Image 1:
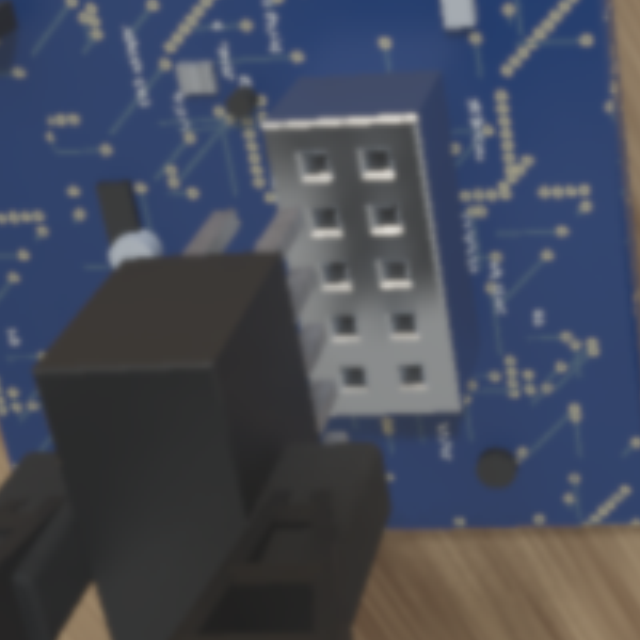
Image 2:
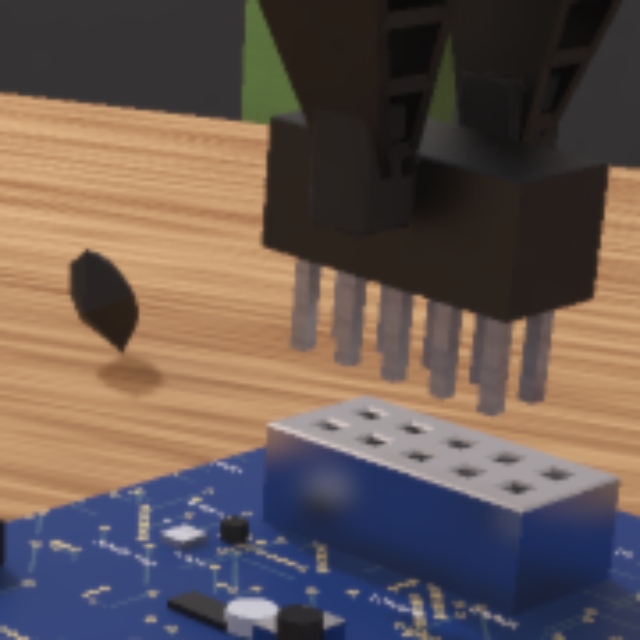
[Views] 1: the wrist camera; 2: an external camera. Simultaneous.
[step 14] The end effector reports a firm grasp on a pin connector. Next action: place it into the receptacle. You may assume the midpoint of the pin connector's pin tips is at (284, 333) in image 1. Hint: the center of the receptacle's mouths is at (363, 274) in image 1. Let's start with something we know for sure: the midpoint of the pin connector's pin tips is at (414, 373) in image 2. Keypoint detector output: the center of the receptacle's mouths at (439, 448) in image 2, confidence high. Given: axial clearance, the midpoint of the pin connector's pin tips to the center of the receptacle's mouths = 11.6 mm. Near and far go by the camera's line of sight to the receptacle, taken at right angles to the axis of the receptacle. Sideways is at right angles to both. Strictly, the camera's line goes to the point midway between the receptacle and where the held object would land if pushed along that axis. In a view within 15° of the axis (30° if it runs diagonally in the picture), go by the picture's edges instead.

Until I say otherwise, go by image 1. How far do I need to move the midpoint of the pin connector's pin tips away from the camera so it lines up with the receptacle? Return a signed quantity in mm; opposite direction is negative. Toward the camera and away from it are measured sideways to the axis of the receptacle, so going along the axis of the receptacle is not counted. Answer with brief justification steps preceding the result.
Image 1: leading end at (284, 333), receptacle at (363, 274)
Image 2: leading end at (414, 373), receptacle at (439, 448)
Let g be the gap along the axis, d the offset away from image 1's camera, and s the offset to the right in image 1
s ≈ -5.3 mm
In image 1 it looks 9.7 mm out along the axis: 0.61 g + 0.79 d + 0.02 s = 9.7
In image 2 it looks 9.4 mm out along the axis: 0.95 g - 0.3 d + 0.1 s = 9.4
Solving: g = 11.6 mm, d = 3.5 mm
Answer: -3.5
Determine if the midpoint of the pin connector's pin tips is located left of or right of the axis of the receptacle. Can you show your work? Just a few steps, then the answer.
Leading end at (284, 333), receptacle at (363, 274)
Gap along the axis ≈ 11.6 mm
Pushed straight in, it lands at (316, 276)
Its miss has a component of 40.9 px left
Scale that way ≈ 7.67 px/mm
Offset = 40.9 / 7.67 = 5.3 mm
Answer: left
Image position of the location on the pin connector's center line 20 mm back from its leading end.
(215, 461)
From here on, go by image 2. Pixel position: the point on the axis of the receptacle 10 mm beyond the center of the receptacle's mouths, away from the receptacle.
(445, 376)
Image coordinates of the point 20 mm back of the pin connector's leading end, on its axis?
(428, 222)
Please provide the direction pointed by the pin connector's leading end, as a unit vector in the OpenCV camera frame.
[-0.04, 0.91, 0.41]
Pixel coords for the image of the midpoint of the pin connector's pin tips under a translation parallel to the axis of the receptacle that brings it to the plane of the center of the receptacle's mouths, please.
(407, 458)
